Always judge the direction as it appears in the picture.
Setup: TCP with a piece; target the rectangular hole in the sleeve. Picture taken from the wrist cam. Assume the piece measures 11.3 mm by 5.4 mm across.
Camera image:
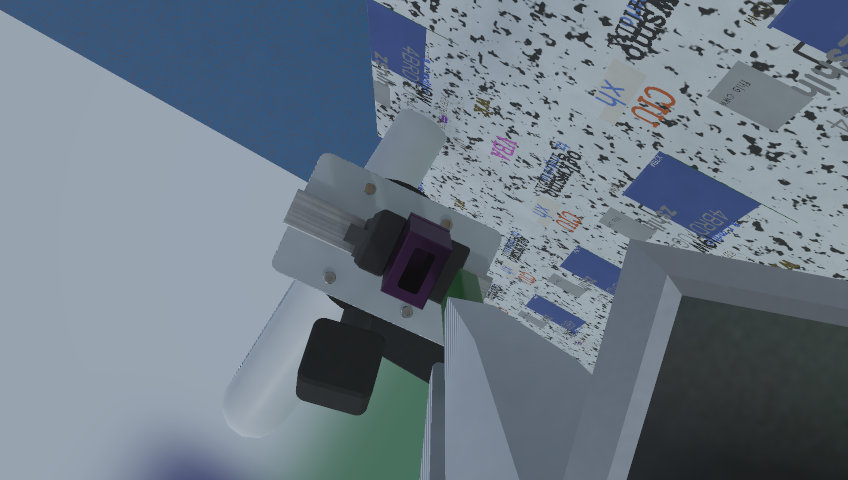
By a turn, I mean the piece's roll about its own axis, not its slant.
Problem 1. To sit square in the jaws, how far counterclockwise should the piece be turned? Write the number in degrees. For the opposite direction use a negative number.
14
